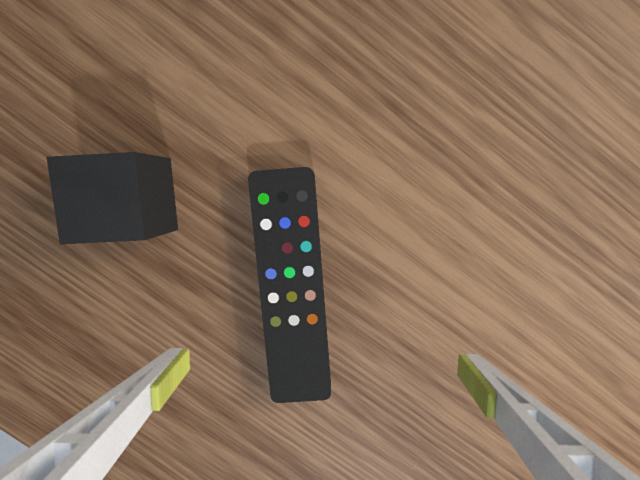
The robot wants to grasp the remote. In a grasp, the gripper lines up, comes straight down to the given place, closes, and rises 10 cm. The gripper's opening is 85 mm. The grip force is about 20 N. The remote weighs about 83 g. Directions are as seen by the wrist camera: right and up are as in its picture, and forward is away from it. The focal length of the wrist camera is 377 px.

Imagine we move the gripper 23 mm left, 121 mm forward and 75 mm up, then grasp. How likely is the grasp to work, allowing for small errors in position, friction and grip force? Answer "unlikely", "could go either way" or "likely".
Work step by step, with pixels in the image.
Open fingertips: (219, 182) and (352, 184)
Their height above the table: 9 mm
Way in: clear.
The fingers overlap it by 8 mm from their tips.
Width at the pads: 41 mm
Once gripped, the pads press on it head-on.
Weight: about 83 g
Center of mass: (292, 287), 69 mm horizontally from the middle of where it's gripped
The pads can hold that.
Answer: likely
